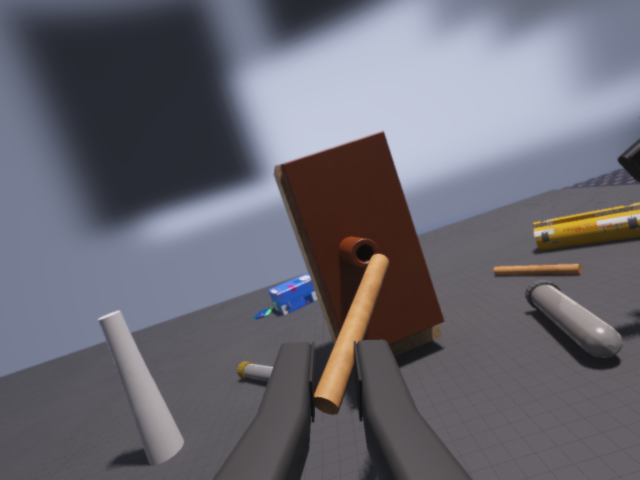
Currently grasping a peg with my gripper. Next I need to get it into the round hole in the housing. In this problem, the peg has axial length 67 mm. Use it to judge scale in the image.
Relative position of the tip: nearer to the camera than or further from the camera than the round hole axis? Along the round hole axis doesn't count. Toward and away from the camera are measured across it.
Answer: Nearer

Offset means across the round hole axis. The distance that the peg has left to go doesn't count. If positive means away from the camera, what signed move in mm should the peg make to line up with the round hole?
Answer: +3.6 mm

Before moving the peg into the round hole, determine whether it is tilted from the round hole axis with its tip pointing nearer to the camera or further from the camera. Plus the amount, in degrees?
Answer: Further, 23°

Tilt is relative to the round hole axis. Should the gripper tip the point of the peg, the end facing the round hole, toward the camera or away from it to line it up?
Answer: Toward the camera

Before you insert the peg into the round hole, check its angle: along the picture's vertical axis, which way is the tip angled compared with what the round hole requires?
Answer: Up

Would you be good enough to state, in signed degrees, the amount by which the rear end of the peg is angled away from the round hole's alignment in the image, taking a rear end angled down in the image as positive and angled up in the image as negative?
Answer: +39°

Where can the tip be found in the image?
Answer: (379, 261)

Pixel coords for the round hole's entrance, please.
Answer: (365, 253)

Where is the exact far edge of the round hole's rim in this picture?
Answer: (372, 256)

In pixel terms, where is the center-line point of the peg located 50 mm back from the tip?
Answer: (343, 356)

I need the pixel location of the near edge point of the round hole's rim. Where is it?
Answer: (357, 251)

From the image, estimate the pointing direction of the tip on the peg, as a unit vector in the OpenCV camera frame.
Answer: [0.36, -0.55, 0.76]

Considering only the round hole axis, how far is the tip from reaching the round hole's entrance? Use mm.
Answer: 34.1 mm

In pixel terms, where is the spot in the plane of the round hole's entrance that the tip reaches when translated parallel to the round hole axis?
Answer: (358, 254)
